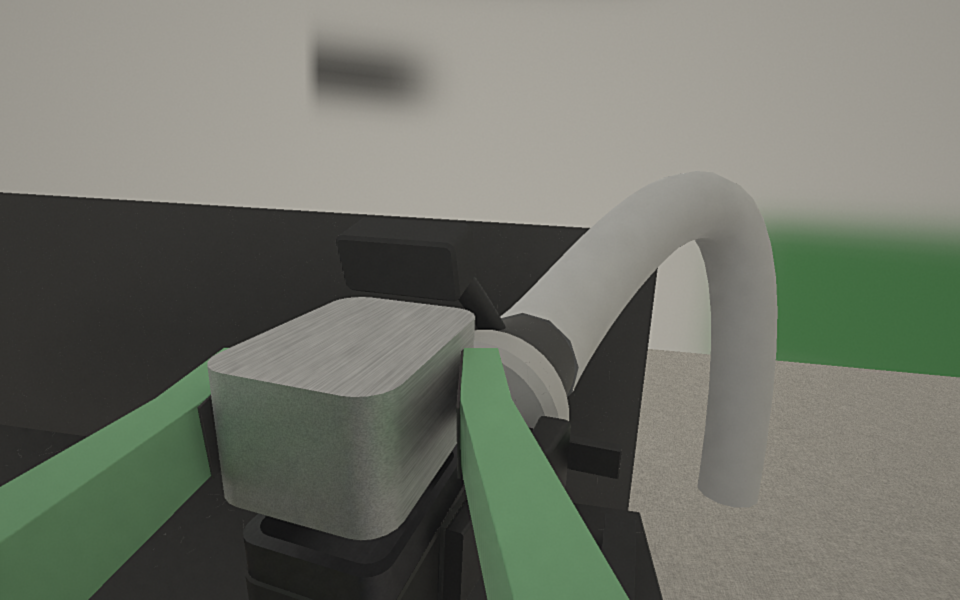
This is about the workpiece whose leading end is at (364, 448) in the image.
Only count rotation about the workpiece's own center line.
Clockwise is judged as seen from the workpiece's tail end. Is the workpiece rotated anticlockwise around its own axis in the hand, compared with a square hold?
No
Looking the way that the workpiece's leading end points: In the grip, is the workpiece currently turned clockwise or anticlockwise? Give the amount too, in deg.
Clockwise, 18°
